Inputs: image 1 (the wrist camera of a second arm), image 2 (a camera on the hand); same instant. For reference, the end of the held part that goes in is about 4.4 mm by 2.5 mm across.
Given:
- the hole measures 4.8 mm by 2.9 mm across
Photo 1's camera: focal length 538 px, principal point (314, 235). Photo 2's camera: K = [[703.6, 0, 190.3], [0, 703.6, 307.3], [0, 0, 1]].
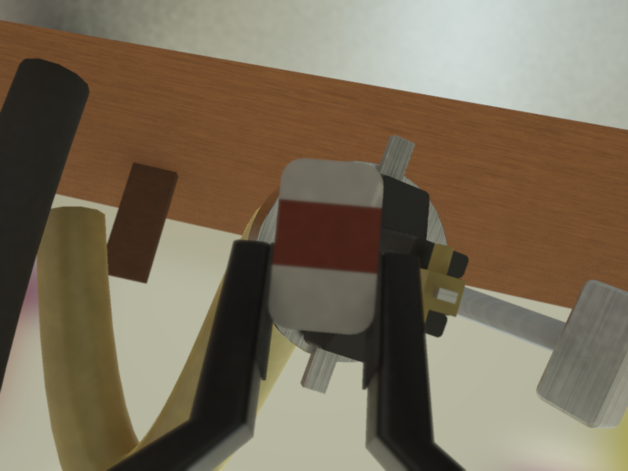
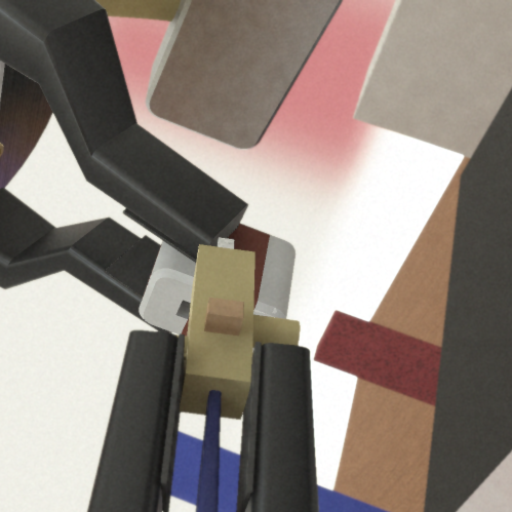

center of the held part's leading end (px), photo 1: (447, 295)
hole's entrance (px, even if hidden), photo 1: (323, 283)
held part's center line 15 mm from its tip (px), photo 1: (433, 290)
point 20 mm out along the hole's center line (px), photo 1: (322, 287)
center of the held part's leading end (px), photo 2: (224, 248)
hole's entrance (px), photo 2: (186, 310)
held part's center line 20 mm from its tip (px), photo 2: (217, 343)
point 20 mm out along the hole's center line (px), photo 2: (163, 388)
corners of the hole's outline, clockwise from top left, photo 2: (182, 299), (196, 305), (189, 320), (175, 315)
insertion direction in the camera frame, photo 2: [0.19, -0.70, 0.69]
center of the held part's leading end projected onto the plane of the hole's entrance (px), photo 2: (233, 210)
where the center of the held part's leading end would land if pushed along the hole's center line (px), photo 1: (459, 294)
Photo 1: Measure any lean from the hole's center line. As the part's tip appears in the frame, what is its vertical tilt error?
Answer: Tip tilted down
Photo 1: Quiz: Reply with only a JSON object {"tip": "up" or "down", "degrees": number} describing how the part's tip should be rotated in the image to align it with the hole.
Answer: {"tip": "up", "degrees": 7}
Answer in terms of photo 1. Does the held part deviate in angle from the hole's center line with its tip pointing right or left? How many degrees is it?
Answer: 1° left
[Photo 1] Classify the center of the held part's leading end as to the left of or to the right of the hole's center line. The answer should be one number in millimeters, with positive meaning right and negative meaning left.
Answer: 27
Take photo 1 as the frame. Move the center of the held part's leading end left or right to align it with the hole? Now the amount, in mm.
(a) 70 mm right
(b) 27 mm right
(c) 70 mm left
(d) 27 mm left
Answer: d
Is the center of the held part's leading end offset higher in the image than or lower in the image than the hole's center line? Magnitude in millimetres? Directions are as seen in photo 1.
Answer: 2 mm lower
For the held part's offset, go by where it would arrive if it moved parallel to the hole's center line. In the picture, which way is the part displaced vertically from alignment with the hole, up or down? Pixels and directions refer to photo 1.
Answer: Down
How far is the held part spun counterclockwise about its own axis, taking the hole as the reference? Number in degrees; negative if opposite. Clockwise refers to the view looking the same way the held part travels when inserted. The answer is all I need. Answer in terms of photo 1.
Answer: 11
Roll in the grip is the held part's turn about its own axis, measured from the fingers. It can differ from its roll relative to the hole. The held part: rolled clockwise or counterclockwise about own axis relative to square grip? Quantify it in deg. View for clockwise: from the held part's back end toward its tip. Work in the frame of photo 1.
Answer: 4° clockwise
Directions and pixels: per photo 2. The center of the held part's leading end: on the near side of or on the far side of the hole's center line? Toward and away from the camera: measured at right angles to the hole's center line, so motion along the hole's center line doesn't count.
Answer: near side
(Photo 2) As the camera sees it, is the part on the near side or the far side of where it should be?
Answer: the near side
